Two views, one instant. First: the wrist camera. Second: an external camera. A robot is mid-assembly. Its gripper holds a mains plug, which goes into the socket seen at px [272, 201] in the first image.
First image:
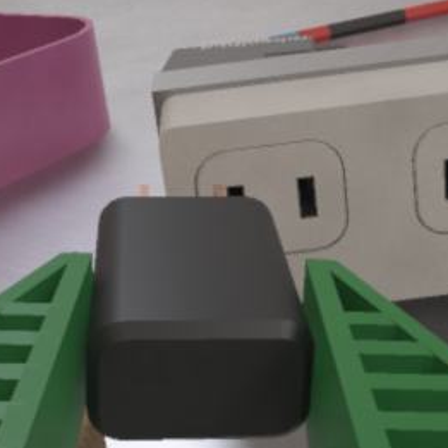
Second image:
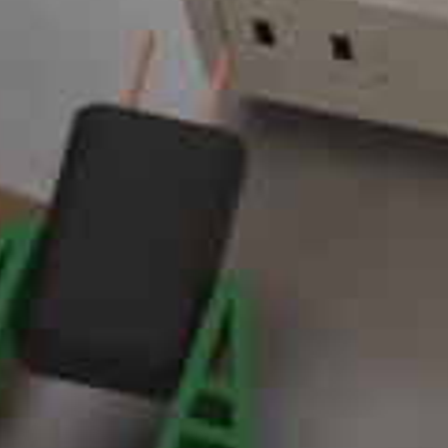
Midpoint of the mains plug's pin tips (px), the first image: (180, 200)
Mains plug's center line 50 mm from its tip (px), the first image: (198, 355)
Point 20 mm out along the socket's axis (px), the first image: (282, 250)
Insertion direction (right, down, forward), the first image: [-0.03, -0.35, 0.94]
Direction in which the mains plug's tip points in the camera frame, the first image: [-0.08, -0.34, 0.94]
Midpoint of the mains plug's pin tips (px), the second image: (188, 42)
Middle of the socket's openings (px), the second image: (302, 40)
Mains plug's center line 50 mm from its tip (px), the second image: (111, 329)
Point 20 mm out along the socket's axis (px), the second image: (268, 150)
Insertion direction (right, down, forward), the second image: [0.21, -0.88, 0.42]
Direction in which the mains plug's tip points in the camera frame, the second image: [0.15, -0.89, 0.42]
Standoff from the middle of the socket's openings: 7 mm
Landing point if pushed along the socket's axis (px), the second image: (201, 5)
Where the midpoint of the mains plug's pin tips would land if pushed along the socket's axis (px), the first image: (181, 185)
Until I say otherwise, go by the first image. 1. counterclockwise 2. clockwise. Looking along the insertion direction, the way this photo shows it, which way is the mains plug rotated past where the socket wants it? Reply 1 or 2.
2
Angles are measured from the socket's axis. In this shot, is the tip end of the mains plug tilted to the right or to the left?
It's tilted to the left.
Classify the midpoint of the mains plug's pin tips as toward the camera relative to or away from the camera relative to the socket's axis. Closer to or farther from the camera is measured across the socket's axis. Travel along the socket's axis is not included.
Toward
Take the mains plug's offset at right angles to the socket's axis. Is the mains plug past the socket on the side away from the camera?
No
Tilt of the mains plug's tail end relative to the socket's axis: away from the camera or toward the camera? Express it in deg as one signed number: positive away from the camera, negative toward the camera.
0
